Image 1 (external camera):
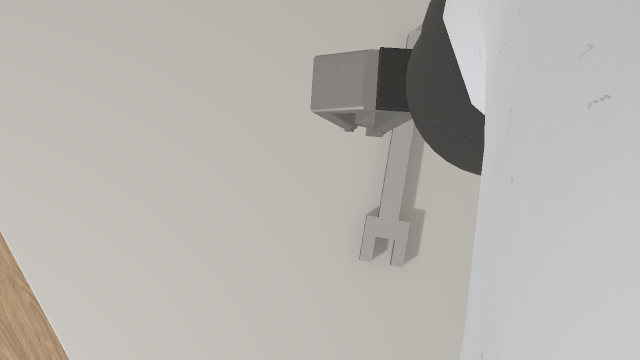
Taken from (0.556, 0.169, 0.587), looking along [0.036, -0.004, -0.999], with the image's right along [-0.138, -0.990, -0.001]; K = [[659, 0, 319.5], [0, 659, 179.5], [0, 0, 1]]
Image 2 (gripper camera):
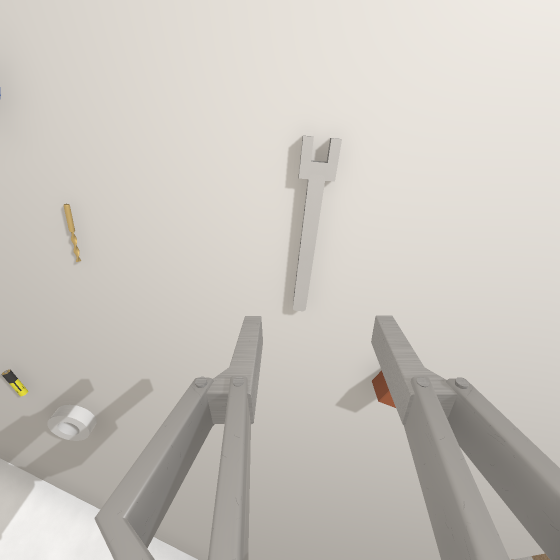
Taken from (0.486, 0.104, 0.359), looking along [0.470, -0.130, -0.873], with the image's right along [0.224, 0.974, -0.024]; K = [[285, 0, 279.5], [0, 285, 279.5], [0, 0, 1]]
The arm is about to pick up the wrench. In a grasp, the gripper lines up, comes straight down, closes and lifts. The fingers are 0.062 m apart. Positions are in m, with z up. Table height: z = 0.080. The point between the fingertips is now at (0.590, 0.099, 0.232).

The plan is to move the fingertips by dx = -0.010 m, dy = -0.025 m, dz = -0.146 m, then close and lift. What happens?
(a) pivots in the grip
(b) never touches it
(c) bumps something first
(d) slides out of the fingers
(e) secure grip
c

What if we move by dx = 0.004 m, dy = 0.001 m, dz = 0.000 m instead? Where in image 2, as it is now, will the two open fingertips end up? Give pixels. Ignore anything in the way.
(265, 335) and (375, 335)

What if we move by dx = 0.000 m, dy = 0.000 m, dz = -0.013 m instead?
(263, 316) and (367, 316)

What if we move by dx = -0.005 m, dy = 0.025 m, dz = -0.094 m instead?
(298, 248) and (373, 247)

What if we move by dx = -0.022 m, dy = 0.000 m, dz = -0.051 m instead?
(260, 257) and (351, 256)
